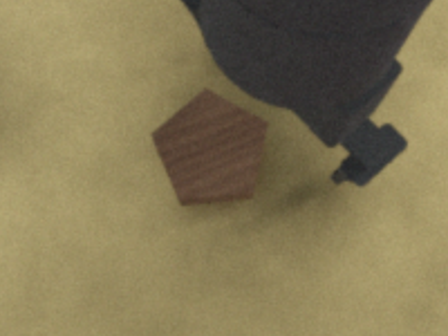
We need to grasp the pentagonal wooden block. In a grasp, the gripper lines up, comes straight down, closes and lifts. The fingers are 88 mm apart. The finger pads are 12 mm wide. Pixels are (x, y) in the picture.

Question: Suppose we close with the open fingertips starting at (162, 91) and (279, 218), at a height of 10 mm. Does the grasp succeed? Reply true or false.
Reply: true
